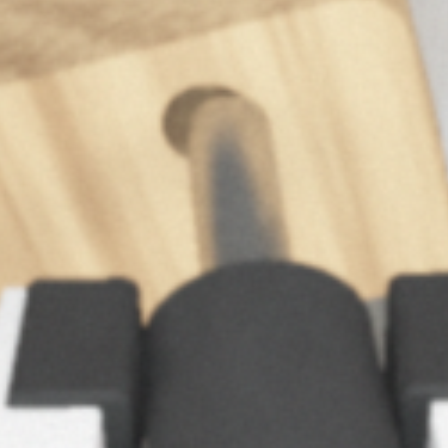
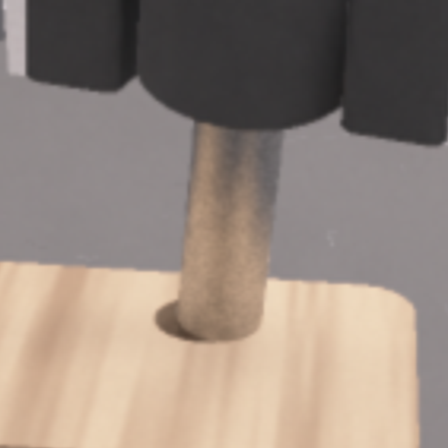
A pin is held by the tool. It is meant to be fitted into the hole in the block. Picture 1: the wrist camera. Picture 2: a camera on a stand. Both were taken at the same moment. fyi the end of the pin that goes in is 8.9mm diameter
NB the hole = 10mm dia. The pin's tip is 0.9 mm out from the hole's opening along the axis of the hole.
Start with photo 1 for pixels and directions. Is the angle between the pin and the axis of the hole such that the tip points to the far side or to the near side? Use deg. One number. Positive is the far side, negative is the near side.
-7

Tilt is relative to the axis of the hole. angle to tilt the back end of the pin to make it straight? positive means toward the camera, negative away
+7°

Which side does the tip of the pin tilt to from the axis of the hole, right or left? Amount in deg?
6° left

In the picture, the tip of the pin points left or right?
left

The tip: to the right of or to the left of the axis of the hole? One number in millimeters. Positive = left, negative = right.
-2

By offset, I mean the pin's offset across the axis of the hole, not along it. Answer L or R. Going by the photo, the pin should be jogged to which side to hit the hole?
L
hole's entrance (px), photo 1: [209, 125]
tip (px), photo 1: [227, 129]
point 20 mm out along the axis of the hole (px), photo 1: [204, 243]
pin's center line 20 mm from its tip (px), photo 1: [246, 268]
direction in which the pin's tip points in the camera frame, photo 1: [-0.12, -0.68, 0.73]
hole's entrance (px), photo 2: [201, 319]
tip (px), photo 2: [219, 315]
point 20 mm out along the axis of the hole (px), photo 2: [208, 142]
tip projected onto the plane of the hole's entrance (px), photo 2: [219, 322]
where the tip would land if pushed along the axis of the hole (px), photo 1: [227, 125]
